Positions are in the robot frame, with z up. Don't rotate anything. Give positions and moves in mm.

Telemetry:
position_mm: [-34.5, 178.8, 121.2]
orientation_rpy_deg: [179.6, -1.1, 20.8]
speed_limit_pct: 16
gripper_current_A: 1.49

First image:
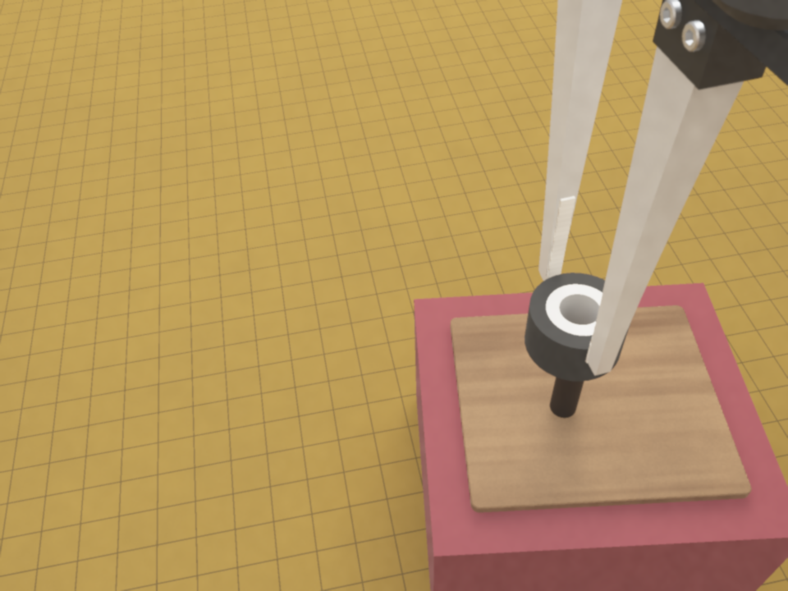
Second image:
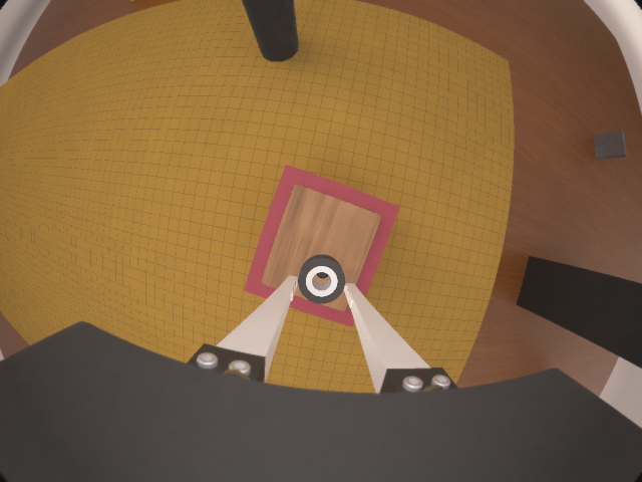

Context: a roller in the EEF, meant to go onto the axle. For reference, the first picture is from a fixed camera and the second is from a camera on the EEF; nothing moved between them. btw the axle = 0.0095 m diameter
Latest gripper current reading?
1.49 A

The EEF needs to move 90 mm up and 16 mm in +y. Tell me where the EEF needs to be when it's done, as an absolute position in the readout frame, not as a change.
[-34.5, 194.8, 211.2]
